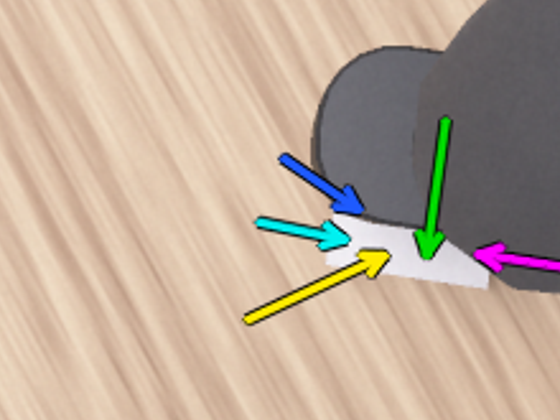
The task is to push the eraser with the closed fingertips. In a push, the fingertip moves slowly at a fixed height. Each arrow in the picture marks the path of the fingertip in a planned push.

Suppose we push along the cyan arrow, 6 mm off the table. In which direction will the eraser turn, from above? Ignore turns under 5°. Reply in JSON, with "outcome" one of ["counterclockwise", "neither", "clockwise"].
{"outcome": "neither"}
